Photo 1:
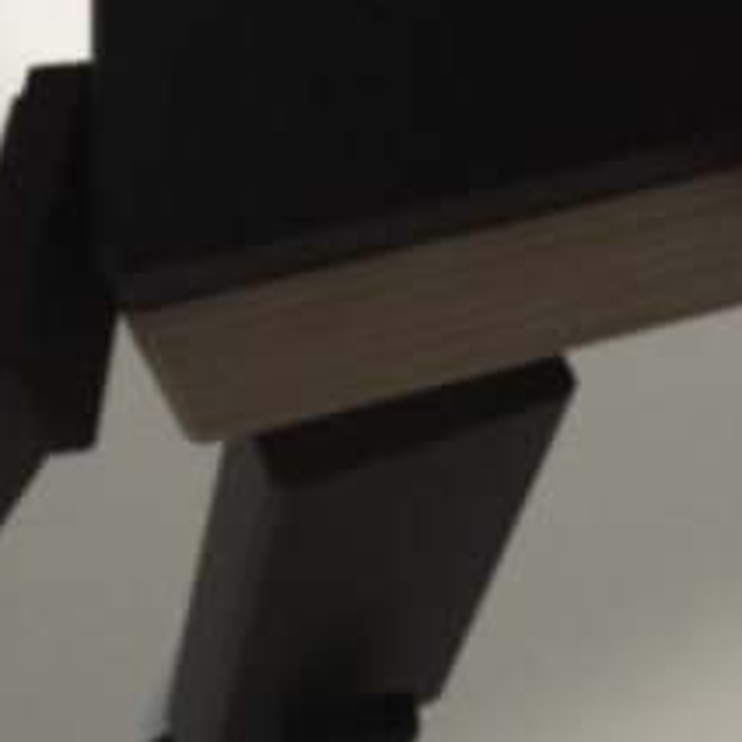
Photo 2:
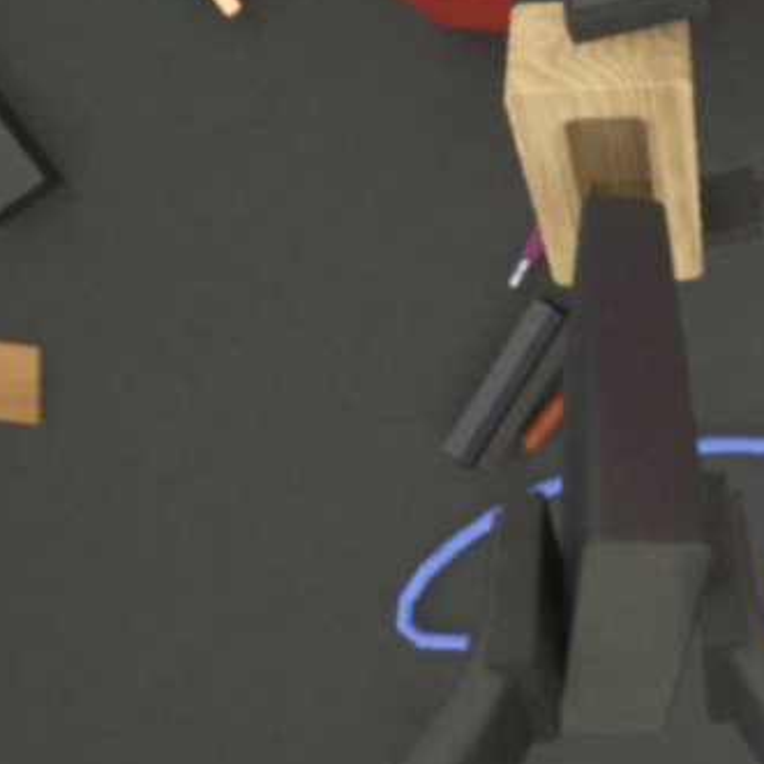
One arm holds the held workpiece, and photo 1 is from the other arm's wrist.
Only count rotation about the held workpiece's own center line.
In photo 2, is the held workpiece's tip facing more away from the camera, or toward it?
Away
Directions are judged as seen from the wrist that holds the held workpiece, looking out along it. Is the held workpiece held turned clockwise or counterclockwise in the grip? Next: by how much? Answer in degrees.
Clockwise, 14 degrees
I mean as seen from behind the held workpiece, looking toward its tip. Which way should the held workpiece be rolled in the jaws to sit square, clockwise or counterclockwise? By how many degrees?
Counterclockwise, 14 degrees
